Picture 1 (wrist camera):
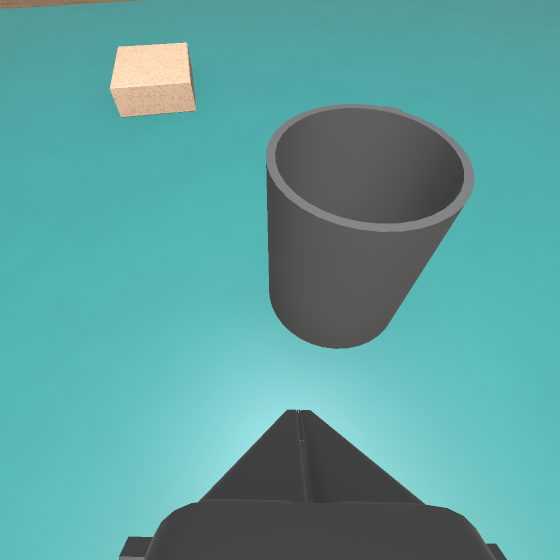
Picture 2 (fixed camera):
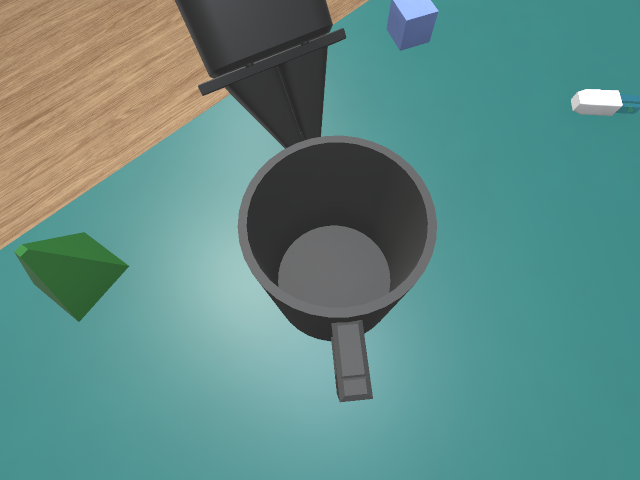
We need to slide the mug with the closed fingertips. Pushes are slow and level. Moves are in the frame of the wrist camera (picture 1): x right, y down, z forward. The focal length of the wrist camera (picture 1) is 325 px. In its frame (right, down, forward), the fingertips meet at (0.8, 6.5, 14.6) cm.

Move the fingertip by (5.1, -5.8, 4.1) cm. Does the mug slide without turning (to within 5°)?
No
